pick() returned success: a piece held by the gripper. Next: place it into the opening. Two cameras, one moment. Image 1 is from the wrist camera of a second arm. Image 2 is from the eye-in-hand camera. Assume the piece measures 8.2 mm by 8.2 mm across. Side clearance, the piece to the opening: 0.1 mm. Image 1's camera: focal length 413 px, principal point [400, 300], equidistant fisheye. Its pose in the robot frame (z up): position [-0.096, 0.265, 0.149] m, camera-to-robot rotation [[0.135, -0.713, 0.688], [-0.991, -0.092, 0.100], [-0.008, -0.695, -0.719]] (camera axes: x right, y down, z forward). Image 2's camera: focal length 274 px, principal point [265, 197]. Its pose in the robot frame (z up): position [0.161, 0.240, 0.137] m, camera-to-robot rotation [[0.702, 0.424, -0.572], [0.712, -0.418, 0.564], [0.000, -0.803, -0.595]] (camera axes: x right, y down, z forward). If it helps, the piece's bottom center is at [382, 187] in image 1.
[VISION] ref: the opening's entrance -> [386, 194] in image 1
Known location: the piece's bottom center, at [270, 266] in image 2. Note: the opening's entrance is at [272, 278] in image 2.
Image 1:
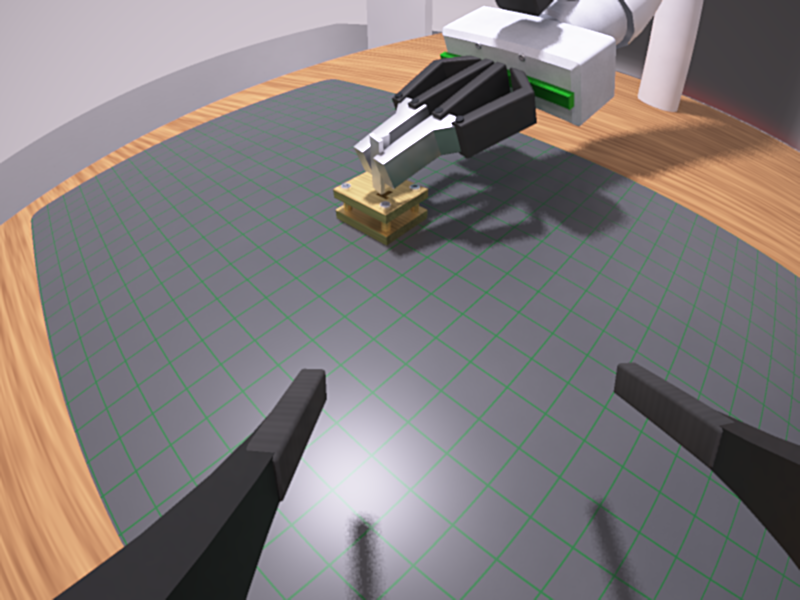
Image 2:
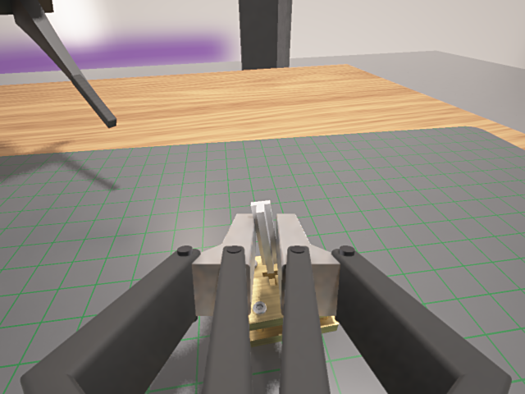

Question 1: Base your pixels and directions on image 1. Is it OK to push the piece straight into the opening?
No. Swing the piece's top 10° farther from the camera, pivoting on its bottom. Twist it 11° counterclockwise, as seen from its top. Shift the piece 1.6 mm right and 2.0 mm farther from the camera. Then push it straight in.
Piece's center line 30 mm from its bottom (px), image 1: [381, 143]
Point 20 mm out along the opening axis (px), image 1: [385, 162]
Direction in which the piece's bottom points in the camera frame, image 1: [0.00, 0.57, 0.82]
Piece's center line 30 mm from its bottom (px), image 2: [261, 216]
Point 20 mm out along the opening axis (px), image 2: [272, 249]
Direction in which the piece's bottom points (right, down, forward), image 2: [0.13, 0.85, 0.51]
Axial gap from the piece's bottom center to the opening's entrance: 5.4 mm
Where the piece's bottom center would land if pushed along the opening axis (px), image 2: [270, 274]
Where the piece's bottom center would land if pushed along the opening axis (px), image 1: [383, 196]

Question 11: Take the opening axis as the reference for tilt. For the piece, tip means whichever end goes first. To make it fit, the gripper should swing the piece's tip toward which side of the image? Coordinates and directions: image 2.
Left

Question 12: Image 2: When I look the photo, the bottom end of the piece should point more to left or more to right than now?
left
